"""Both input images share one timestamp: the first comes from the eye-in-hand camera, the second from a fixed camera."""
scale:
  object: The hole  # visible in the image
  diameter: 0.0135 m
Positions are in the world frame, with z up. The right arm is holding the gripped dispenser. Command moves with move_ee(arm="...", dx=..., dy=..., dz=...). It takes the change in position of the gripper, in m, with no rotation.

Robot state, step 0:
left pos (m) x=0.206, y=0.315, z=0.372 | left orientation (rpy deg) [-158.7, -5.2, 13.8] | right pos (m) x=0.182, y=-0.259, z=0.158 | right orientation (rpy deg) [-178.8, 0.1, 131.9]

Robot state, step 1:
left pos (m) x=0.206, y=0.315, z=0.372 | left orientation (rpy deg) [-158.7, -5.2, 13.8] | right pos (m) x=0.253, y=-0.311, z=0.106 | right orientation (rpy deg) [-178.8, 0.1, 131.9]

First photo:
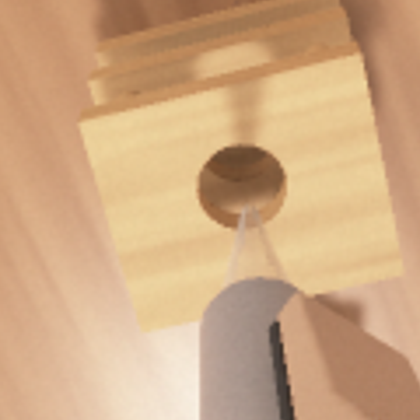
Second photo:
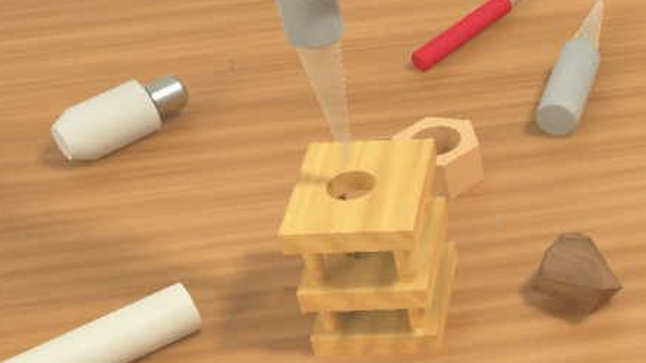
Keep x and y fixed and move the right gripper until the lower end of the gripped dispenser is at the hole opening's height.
move_ee(arm="right", dx=0.000, dy=0.000, dz=-0.008)

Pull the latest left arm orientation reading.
[-158.7, -5.2, 13.8]

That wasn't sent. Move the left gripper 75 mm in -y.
move_ee(arm="left", dx=0.000, dy=-0.075, dz=0.000)
